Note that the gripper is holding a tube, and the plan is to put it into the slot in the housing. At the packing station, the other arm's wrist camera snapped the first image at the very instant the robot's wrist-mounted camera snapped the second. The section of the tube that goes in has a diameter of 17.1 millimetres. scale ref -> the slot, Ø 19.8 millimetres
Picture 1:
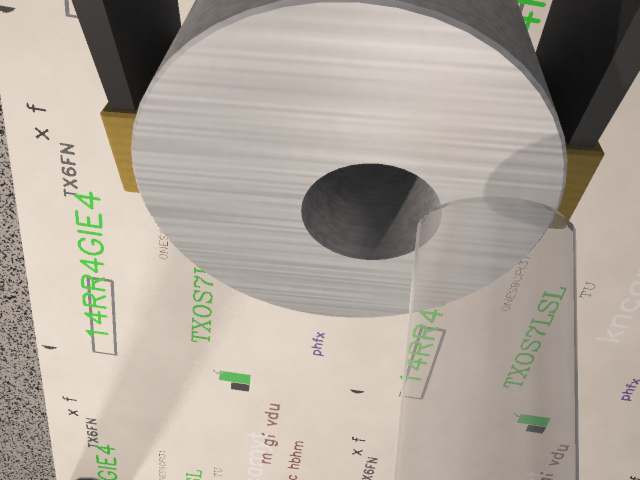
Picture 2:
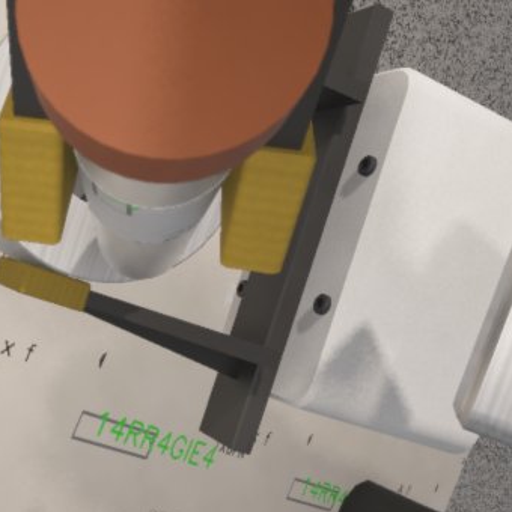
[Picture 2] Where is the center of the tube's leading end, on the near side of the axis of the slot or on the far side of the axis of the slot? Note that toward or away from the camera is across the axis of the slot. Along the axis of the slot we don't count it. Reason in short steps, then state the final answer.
Picture 2: tip at (141, 235), slot at (104, 156)
Picture 1: tip at (493, 225), slot at (370, 216)
Let g be the gap along the axis, d the offset away from picture 2's camera, and s the offset downward in picture 2
s ≈ 16.2 mm
In picture 2 it looks 3.1 mm out along the axis: 0.3 g + 0.94 d - 0.16 s = 3.1
In picture 1 it looks 0.6 mm out along the axis: 0.73 g - 0.64 d - 0.24 s = 0.6
Solving: g = 9.0 mm, d = 3.2 mm
Answer: far side
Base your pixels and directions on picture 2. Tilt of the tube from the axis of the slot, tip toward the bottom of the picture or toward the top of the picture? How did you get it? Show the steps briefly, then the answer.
Tip at (141, 235)
50 mm back along its center line: (149, 176)
If it were straight, that would be at (271, 242)
The difference has a component of 78.5 px toward the top of the picture
At about 7.75 px/mm, that's 78.5 / 7.75 = 10.1 mm
Its back end leans asin(10.1 / 50) = 12° that way, so its tip points toward the bottom of the picture
Answer: down
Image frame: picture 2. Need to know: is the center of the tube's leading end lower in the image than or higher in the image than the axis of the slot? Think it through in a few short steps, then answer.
Tip at (141, 235), slot at (104, 156)
Gap along the axis ≈ 8.9 mm
Pushed straight in, it lands at (127, 235)
Its miss has a component of 80.5 px toward the bottom of the picture
Scale that way ≈ 4.98 px/mm
Offset = 80.5 / 4.98 = 16.2 mm
Answer: lower
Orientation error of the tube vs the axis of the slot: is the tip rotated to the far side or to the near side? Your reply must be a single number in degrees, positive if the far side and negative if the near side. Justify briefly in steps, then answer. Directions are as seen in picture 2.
Tip at (141, 235)
50 mm back along its center line: (149, 176)
If it were straight, that would be at (271, 242)
The difference has a component of 105.2 px to the near side
At about 7.1 px/mm, that's 105.2 / 7.1 = 14.8 mm
Its back end leans asin(14.8 / 50) = 17° that way, so its tip points to the far side
Answer: 17
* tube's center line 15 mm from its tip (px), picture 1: (487, 357)
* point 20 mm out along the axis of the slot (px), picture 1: (365, 342)
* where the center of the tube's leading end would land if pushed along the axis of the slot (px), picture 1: (484, 173)
